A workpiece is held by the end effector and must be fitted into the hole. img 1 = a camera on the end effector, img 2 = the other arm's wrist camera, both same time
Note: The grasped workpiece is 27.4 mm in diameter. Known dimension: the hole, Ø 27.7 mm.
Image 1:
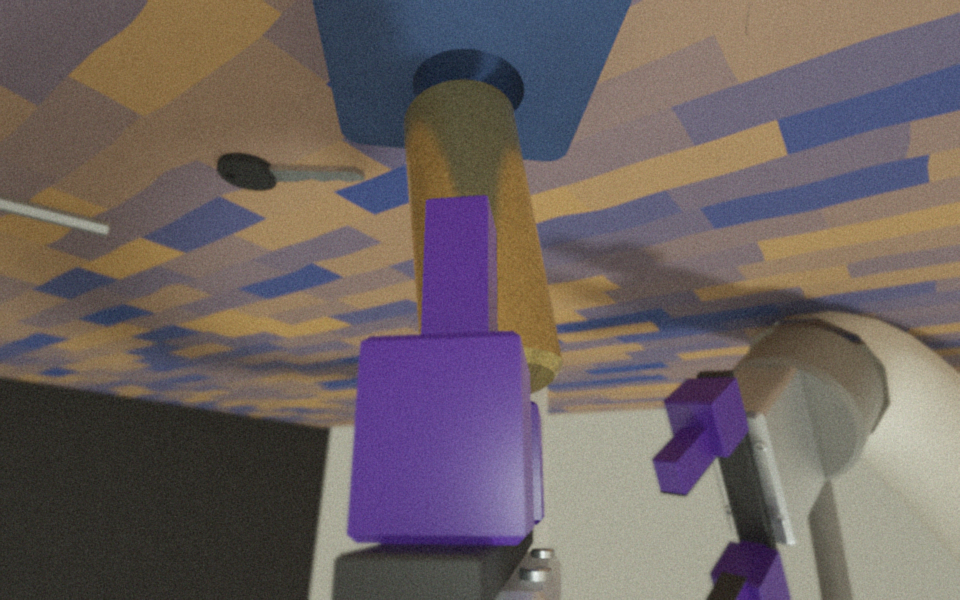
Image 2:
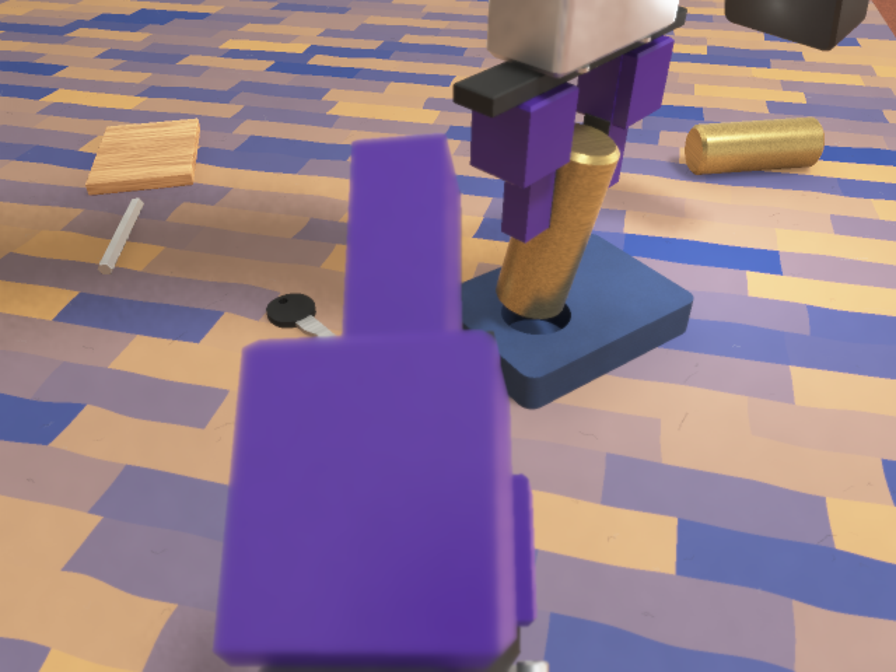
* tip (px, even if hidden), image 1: x=458, y=118
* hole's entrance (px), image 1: x=468, y=90
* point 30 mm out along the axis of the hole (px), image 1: x=462, y=197
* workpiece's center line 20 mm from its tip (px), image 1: x=467, y=182
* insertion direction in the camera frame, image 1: [0.04, -0.94, 0.33]
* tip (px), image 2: x=528, y=299
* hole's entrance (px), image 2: x=536, y=312
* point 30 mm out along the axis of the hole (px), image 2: x=540, y=248
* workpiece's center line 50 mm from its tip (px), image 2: x=565, y=189
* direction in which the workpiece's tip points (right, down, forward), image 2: [-0.19, 0.75, 0.64]
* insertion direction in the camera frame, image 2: [0.01, 0.78, 0.62]
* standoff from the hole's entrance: 6 mm
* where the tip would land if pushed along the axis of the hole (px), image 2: x=527, y=312
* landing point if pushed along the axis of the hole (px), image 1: x=460, y=97

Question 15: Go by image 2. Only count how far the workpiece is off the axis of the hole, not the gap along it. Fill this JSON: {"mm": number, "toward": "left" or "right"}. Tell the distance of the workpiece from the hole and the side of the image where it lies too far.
{"mm": 3, "toward": "left"}

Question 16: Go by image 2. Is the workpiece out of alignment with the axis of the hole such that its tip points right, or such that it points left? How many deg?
left, 12°

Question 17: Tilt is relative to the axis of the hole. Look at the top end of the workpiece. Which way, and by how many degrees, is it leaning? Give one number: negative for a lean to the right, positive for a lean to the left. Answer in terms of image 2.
-12°

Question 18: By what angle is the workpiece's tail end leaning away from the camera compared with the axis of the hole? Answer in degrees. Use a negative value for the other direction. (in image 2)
-1

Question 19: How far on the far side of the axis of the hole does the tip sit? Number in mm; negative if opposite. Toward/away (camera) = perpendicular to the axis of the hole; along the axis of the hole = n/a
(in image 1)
3

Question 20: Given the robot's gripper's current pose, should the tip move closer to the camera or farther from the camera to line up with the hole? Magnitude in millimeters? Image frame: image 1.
closer, 3 mm
